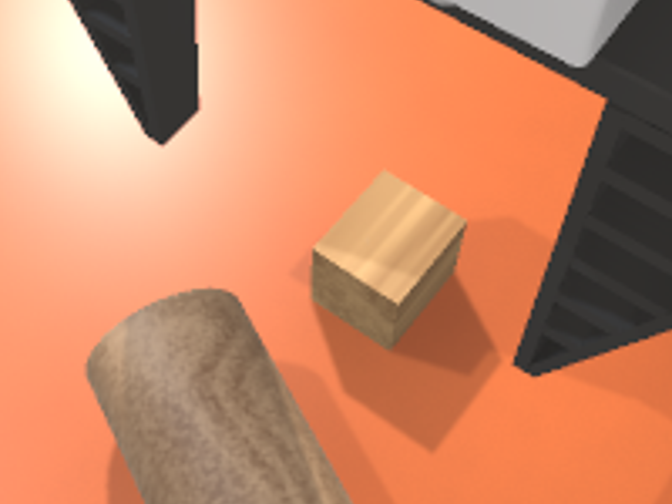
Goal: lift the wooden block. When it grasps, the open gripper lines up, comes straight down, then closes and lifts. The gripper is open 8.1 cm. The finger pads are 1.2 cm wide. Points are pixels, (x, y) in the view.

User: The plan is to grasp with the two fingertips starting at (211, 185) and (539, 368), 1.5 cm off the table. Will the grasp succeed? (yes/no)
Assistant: yes
